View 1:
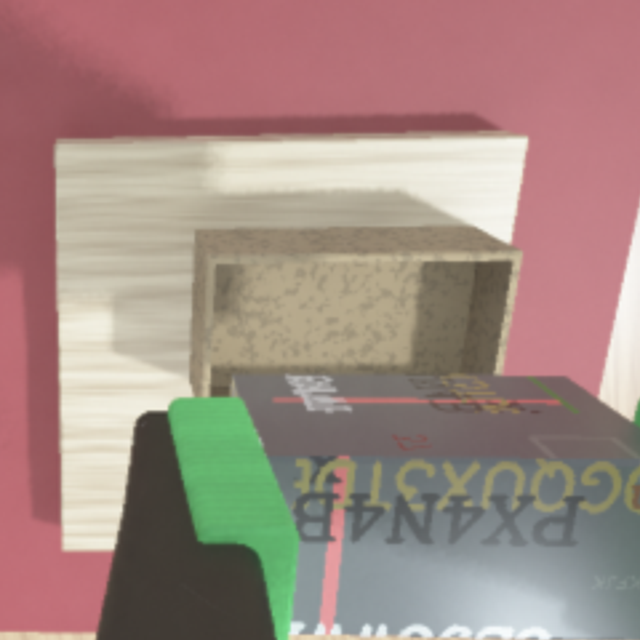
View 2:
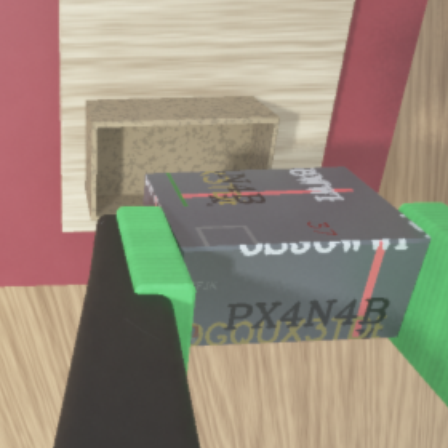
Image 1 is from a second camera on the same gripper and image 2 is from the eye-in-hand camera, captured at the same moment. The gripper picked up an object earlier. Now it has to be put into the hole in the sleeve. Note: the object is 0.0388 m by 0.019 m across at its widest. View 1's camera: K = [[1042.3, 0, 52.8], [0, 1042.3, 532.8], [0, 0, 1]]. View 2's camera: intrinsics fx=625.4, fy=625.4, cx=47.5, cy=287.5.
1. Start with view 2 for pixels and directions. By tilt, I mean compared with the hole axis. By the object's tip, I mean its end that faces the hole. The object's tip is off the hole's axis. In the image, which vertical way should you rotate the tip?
Down

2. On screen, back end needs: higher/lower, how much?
Higher, 2°

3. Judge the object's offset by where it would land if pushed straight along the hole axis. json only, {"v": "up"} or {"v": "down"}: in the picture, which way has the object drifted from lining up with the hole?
{"v": "up"}

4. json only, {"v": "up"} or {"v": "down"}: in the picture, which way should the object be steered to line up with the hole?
{"v": "down"}
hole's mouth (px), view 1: [355, 341]
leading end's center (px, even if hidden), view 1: [386, 449]
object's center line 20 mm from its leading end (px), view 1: [427, 510]
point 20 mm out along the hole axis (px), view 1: [387, 380]
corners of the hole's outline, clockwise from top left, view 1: [215, 264], [513, 260], [488, 414], [208, 415]
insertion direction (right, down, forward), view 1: [0.04, -0.43, 0.90]
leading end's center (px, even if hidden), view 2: [237, 213]
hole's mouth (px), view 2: [181, 171]
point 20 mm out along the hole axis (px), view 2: [199, 201]
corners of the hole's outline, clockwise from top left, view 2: [97, 127], [274, 122], [260, 212], [95, 216]
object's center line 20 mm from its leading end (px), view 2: [272, 263]
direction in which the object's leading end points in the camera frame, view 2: [-0.05, -0.53, 0.85]
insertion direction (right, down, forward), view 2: [-0.01, -0.50, 0.87]
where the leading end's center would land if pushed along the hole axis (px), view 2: [197, 156]
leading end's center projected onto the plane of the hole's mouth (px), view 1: [328, 365]

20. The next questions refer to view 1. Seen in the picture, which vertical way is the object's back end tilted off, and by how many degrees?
Up, 2°

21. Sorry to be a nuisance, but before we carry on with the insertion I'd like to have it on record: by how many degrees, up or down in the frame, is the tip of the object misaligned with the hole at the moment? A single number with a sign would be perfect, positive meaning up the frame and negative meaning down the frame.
-2°
